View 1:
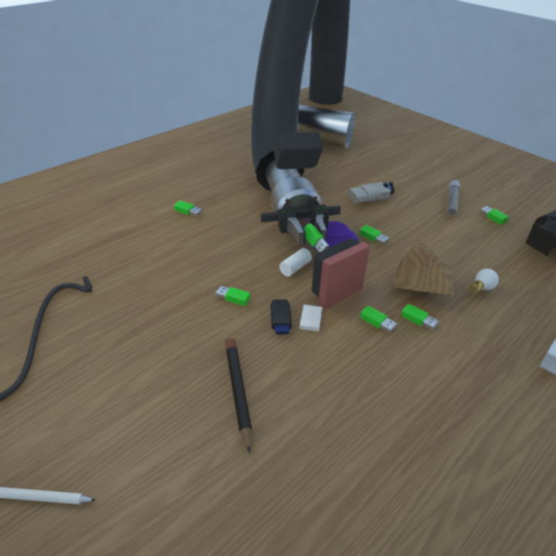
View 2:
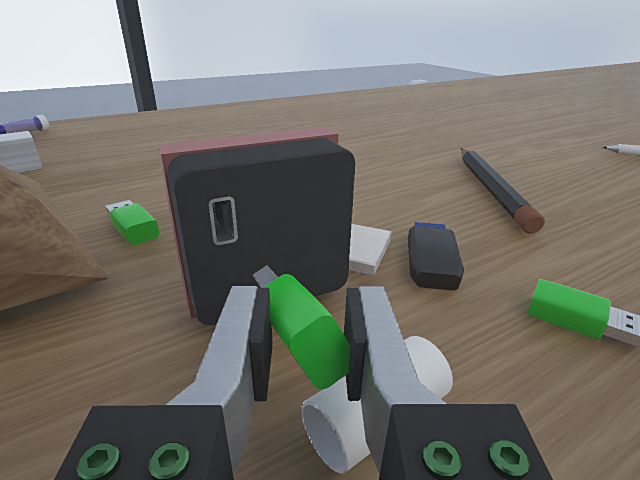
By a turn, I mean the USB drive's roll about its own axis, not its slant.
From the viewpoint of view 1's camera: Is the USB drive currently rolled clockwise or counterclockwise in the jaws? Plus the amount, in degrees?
clockwise, 29°
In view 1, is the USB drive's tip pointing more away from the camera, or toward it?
toward
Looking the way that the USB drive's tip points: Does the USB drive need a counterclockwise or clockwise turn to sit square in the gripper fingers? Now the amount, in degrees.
clockwise, 29°
